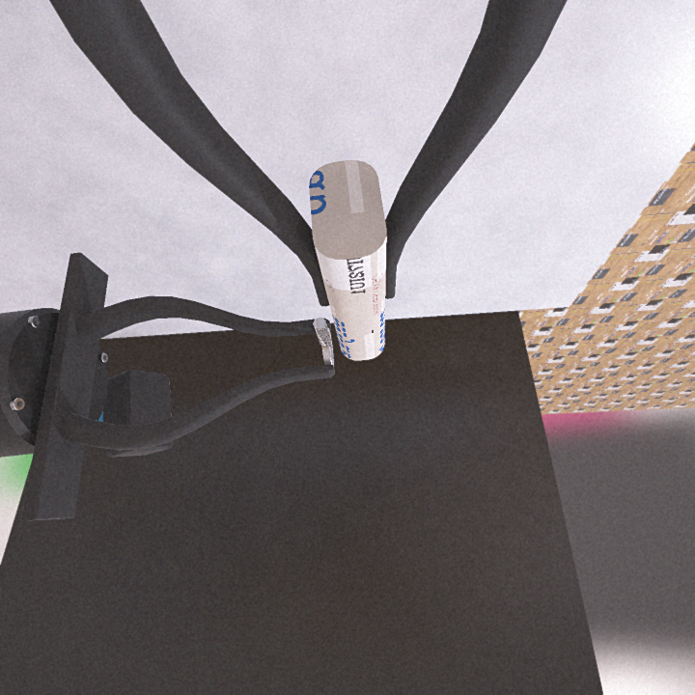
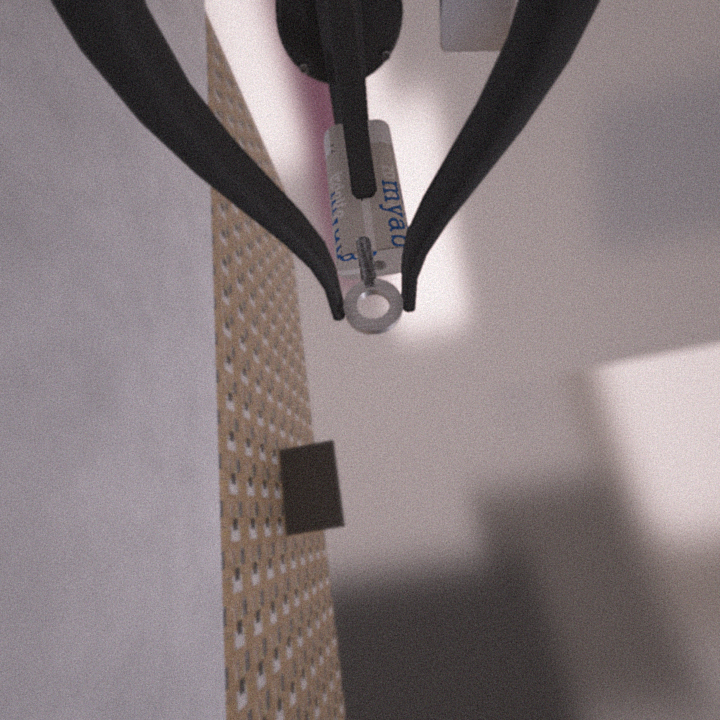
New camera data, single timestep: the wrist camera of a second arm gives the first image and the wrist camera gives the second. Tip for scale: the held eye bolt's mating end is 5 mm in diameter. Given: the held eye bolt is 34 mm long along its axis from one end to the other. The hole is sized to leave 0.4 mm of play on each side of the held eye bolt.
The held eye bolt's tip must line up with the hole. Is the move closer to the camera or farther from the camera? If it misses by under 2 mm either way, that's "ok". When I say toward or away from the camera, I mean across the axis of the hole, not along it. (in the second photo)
Farther

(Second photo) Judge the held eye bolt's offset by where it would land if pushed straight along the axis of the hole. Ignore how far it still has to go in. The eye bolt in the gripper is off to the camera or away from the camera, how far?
To the camera, 15.9 mm.

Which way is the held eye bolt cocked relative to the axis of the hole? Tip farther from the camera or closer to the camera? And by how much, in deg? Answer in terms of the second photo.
0°

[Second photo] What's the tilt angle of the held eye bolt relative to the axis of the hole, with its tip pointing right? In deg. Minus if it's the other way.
-1
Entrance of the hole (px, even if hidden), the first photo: (362, 327)
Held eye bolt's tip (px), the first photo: (319, 323)
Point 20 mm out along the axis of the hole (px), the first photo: (364, 347)
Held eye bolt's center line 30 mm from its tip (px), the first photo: (329, 353)
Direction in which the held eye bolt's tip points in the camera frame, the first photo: [-0.08, -0.39, -0.92]
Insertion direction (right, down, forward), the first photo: [-0.08, -0.37, -0.92]
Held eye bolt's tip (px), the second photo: (363, 240)
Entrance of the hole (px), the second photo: (378, 265)
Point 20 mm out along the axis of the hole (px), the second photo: (384, 314)
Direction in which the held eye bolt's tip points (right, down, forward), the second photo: [-0.12, -0.91, 0.39]
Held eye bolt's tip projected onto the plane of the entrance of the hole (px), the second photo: (363, 238)
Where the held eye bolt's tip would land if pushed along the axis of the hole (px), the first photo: (319, 322)
